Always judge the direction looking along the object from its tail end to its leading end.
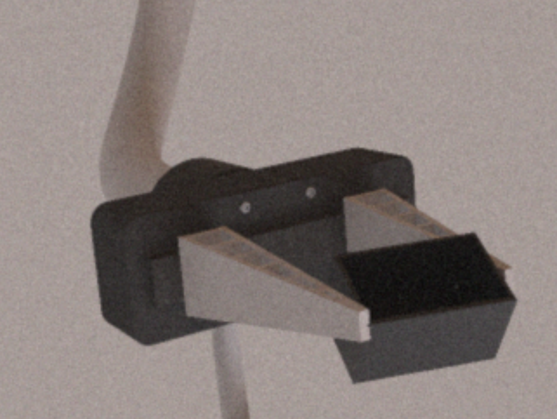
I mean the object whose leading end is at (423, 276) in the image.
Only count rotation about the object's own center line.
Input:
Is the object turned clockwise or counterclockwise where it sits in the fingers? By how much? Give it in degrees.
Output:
counterclockwise, 13°

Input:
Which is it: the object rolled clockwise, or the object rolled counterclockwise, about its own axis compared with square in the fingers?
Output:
counterclockwise
